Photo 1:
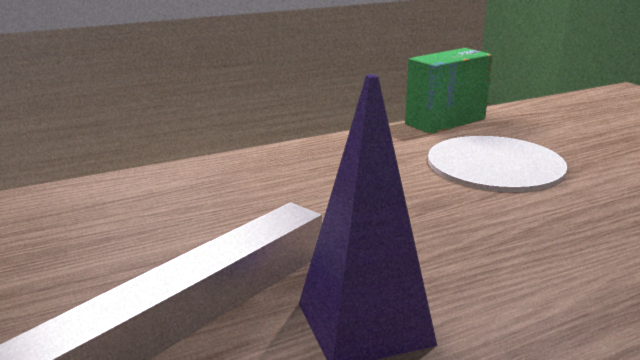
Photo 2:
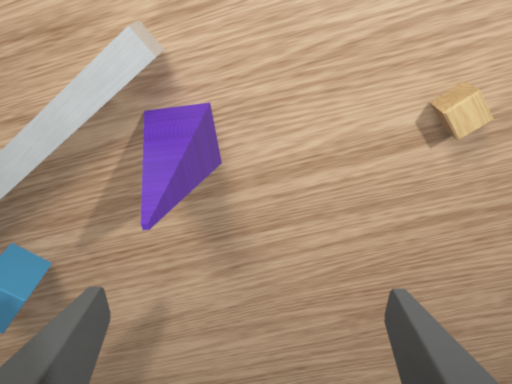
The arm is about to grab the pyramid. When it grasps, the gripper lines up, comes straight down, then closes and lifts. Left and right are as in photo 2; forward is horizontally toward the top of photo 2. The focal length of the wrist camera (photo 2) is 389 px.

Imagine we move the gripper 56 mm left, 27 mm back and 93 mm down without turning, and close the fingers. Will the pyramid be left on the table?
No

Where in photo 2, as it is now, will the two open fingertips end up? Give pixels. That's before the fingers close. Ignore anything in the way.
(76, 216) and (239, 217)

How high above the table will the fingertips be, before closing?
99 mm

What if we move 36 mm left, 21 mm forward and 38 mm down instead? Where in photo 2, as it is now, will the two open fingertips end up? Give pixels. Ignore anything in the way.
(41, 192) and (280, 193)

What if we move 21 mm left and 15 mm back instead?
(57, 329) and (322, 331)
